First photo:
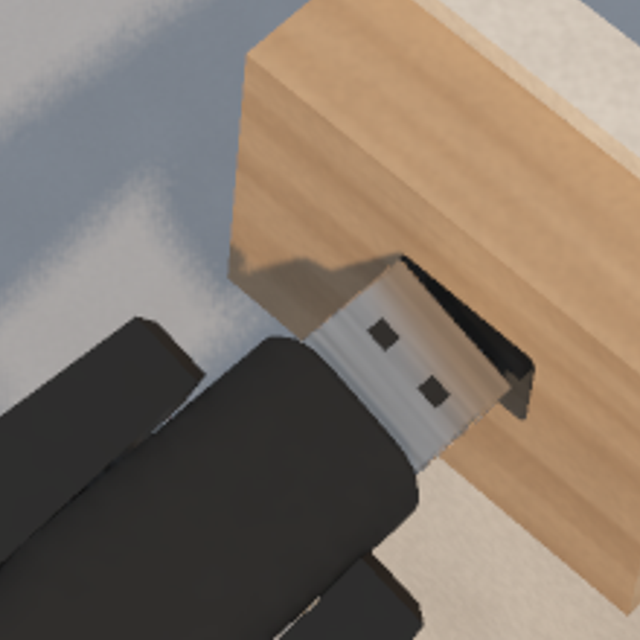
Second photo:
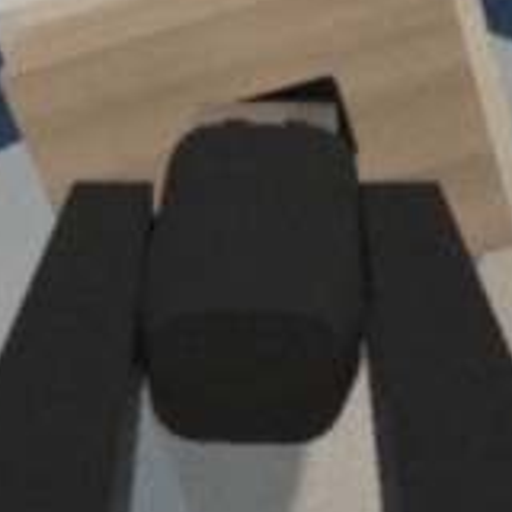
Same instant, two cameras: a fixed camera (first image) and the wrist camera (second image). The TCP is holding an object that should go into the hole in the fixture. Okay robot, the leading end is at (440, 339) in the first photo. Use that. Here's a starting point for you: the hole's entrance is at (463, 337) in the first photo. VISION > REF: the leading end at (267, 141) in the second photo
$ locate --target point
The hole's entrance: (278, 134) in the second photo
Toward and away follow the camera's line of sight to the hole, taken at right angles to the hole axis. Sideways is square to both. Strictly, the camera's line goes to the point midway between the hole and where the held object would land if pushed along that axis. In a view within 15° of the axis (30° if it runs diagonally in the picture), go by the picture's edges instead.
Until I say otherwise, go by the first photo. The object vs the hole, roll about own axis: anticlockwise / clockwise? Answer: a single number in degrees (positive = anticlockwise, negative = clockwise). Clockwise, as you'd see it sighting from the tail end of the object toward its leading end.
-17
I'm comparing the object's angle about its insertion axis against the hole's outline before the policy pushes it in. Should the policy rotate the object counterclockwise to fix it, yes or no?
Yes.
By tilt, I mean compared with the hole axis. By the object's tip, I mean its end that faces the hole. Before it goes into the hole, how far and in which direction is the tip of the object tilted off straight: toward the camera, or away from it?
2° away from the camera
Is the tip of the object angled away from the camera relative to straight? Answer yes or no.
yes
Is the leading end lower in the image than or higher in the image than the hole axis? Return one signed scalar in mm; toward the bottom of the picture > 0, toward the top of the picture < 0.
-1.0
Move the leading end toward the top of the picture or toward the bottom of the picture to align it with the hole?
Down
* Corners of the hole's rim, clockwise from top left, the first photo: (400, 250), (536, 362), (524, 424), (392, 314)
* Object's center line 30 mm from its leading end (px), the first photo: (114, 621)
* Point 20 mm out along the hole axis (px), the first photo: (252, 531)
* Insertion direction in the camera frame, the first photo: [0.68, -0.52, 0.51]
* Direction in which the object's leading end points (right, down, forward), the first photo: [0.68, -0.49, 0.54]
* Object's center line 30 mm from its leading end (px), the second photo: (252, 313)
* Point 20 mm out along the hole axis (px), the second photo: (277, 247)
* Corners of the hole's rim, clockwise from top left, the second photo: (196, 112), (334, 72), (360, 156), (225, 193)
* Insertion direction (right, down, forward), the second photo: [0.02, -0.47, 0.88]
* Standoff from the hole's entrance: 1.2 mm
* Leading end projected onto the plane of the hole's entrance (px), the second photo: (267, 135)
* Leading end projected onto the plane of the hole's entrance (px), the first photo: (452, 327)
